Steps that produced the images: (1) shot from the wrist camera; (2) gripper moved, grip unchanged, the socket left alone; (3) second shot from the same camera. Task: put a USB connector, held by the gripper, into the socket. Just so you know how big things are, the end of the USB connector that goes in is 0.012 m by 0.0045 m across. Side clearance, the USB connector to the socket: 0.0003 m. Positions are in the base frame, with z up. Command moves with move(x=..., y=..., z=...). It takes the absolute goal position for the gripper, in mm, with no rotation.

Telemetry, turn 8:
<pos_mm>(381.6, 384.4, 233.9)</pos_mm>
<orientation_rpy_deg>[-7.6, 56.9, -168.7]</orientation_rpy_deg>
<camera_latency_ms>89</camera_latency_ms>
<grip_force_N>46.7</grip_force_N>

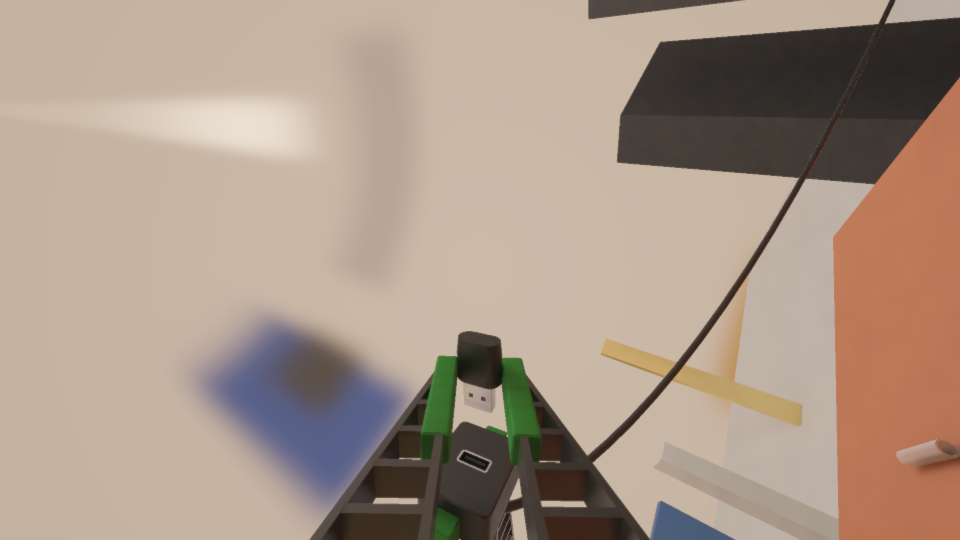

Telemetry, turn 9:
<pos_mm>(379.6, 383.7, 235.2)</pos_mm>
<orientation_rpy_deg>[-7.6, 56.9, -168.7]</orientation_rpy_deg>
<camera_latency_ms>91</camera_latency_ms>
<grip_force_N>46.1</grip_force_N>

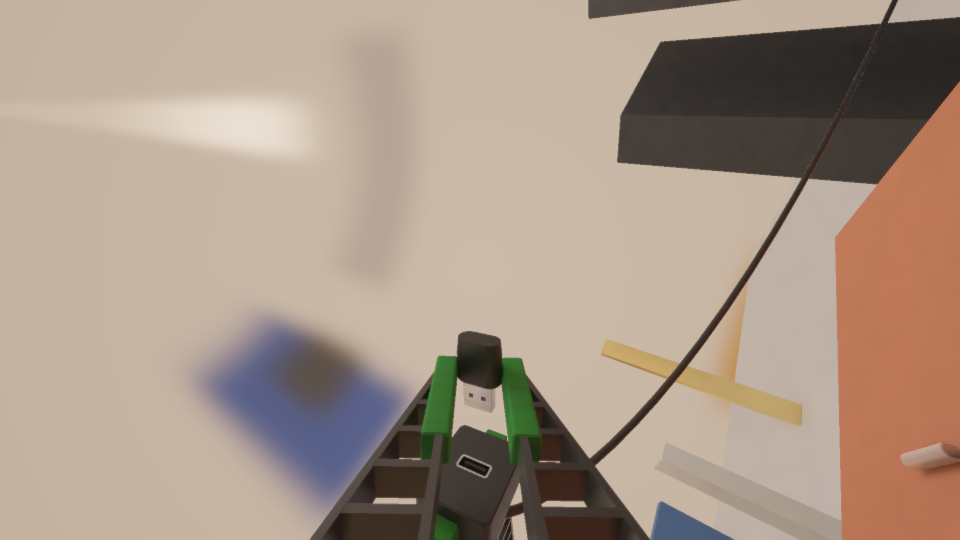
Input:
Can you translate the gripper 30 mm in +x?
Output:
move(x=409.6, y=383.7, z=235.2)

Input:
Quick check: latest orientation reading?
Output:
[-7.6, 56.9, -168.7]

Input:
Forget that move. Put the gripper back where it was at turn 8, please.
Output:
move(x=381.6, y=384.4, z=233.9)
